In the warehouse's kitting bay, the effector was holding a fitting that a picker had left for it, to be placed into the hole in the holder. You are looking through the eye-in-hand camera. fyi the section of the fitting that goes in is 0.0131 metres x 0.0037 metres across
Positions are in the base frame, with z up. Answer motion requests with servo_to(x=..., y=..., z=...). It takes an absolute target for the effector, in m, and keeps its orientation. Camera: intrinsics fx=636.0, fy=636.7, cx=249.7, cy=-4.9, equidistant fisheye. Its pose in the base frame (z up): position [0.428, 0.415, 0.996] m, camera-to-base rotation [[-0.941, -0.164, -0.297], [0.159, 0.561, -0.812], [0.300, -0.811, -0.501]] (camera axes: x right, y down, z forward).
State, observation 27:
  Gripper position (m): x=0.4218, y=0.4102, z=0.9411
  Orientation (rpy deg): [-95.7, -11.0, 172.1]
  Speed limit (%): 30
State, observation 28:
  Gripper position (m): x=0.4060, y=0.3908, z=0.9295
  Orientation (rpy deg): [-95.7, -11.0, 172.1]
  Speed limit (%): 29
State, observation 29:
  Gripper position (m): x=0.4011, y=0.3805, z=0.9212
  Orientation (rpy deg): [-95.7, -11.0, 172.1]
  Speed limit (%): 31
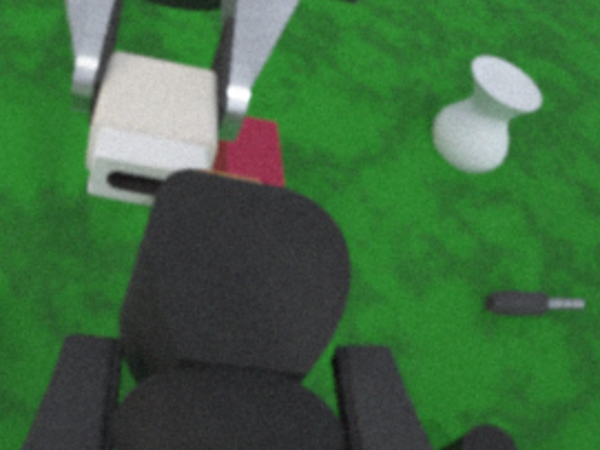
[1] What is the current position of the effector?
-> x=0.4011, y=0.3805, z=0.9212

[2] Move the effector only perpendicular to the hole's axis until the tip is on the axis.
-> servo_to(x=0.4137, y=0.3790, z=0.9162)

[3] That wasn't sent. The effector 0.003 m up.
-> servo_to(x=0.4011, y=0.3805, z=0.9242)
